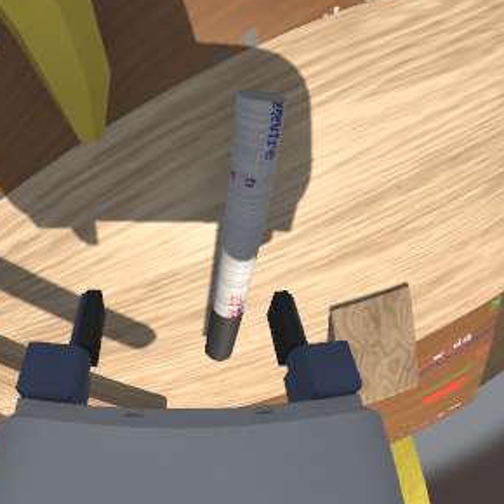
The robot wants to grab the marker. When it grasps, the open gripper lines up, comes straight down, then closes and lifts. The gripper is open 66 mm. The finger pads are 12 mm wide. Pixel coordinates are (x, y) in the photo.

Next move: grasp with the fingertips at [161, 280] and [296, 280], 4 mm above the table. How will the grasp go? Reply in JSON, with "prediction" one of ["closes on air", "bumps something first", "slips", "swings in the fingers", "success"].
{"prediction": "success"}
